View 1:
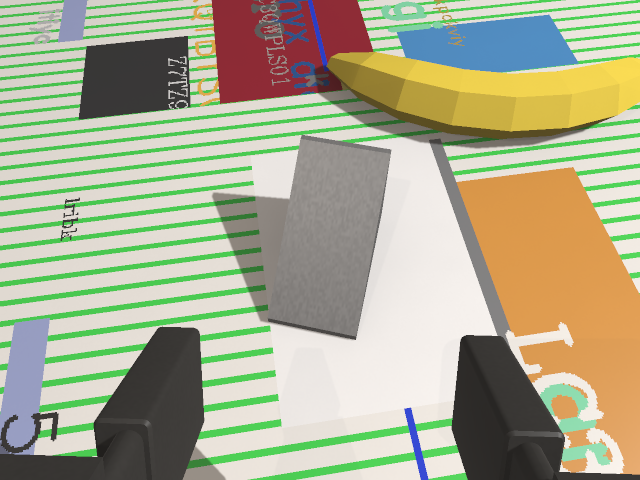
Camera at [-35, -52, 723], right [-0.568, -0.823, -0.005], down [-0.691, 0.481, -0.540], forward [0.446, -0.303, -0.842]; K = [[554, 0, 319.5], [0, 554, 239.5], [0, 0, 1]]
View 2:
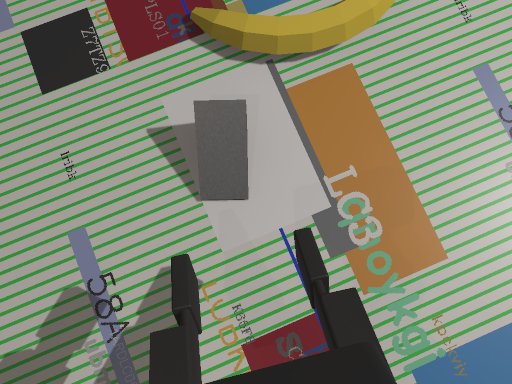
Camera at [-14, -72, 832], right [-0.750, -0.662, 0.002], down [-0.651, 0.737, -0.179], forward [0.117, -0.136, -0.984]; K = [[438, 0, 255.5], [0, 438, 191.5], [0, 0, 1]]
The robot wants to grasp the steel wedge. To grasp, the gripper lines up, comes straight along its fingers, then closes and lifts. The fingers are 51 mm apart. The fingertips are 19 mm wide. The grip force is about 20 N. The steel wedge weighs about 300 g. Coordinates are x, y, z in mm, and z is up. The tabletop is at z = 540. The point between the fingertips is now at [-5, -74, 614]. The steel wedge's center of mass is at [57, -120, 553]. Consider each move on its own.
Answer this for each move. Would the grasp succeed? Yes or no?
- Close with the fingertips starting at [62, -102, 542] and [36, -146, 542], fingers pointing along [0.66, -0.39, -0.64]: No
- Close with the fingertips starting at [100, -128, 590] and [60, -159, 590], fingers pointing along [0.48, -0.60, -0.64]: No
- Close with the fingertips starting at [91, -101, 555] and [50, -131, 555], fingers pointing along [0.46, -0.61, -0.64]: No
